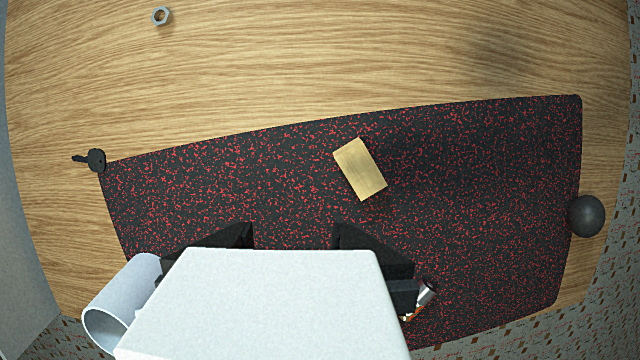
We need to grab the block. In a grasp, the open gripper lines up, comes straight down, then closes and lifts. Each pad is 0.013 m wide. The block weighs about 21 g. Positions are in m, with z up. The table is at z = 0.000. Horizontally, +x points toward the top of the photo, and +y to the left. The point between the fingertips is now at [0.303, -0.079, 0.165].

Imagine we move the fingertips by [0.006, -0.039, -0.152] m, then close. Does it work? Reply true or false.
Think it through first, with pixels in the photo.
Open fingertips: [326, 155] and [364, 155]
Their height above the table: 0.014 m
Way in: a finger hits the block at [368, 151].
Answer: false
